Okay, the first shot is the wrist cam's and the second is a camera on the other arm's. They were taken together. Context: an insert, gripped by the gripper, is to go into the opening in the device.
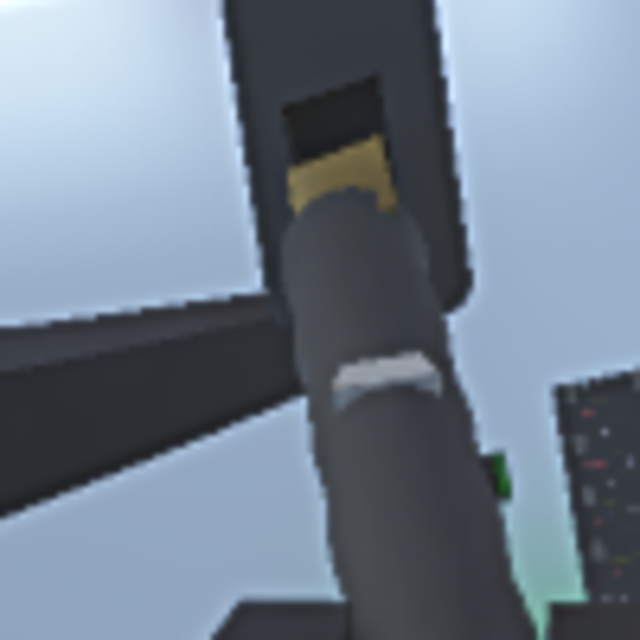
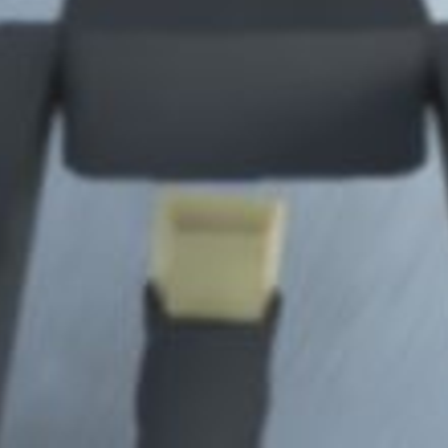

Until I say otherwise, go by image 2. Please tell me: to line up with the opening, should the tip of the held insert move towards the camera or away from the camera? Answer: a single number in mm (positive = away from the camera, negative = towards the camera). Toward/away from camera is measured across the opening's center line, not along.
0

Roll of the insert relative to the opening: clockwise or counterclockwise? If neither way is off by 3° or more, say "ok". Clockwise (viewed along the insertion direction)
ok

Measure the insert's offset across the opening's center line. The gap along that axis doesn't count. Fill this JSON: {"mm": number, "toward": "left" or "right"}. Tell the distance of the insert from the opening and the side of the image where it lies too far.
{"mm": 2, "toward": "left"}

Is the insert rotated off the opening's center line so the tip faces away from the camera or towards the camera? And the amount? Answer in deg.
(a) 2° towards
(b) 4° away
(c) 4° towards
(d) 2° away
c

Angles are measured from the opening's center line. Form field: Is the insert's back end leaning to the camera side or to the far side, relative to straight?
The back end leans 4° to the far side.
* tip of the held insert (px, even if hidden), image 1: (341, 208)
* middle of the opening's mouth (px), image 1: (339, 151)
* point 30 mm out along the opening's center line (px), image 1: (341, 287)
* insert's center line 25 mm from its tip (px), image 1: (373, 349)
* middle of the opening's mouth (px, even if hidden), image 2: (246, 150)
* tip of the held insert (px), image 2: (221, 214)
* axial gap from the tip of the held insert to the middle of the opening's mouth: 7 mm
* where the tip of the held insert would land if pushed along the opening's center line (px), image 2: (220, 151)
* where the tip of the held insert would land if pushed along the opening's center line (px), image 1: (340, 178)
